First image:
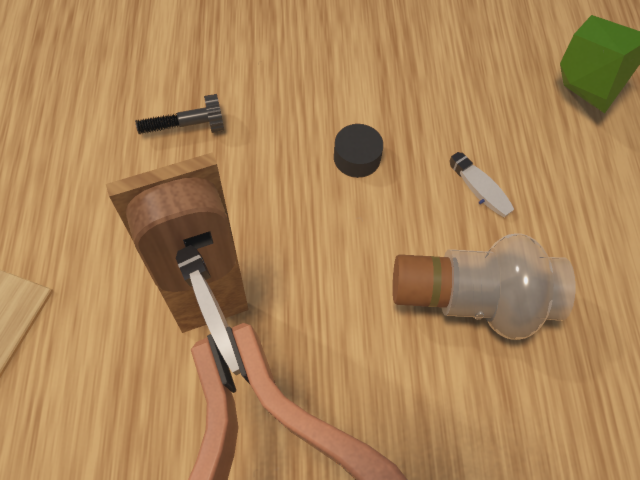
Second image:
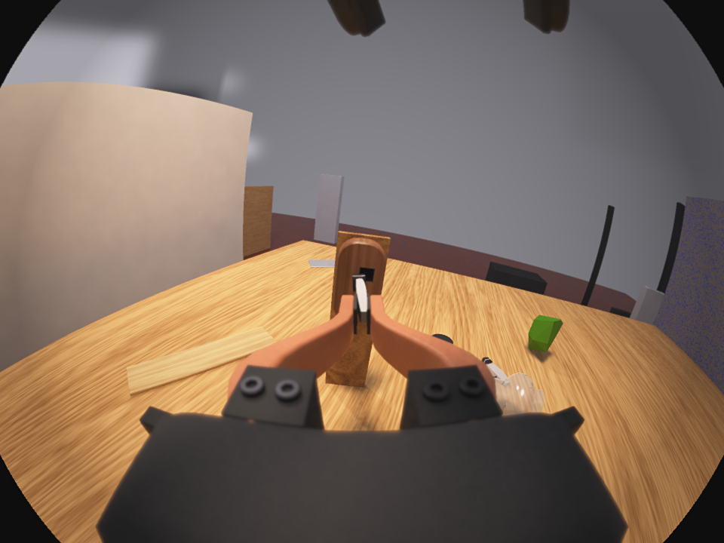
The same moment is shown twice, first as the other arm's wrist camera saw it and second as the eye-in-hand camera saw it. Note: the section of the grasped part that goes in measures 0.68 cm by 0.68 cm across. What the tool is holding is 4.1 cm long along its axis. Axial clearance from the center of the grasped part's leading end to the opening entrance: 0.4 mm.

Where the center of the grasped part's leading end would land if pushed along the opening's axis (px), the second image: [358, 277]
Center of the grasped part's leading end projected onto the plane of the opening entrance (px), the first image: [185, 249]
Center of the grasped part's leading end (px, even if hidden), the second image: [358, 277]
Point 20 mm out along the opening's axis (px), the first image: [218, 299]
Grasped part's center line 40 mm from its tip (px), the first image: [236, 367]
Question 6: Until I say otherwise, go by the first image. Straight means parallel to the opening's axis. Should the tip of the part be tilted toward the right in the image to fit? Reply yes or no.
yes
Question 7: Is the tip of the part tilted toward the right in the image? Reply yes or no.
no
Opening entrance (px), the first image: [198, 241]
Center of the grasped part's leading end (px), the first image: [186, 250]
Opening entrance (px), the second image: [366, 275]
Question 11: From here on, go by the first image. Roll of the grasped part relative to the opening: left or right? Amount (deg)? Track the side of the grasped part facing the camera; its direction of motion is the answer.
Left, 7°
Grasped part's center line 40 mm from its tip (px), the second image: [363, 315]
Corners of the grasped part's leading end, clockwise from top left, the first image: [177, 251], [190, 244], [194, 249], [181, 255]
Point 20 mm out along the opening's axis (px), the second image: [367, 289]
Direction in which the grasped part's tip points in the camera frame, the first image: [-0.43, -0.83, 0.36]
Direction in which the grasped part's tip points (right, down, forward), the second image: [-0.07, -0.38, 0.92]
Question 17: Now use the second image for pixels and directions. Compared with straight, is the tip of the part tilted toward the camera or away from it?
The tip is tilted 3° toward the camera.
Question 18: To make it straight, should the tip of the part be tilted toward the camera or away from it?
The tip should be tilted 3° away from the camera.
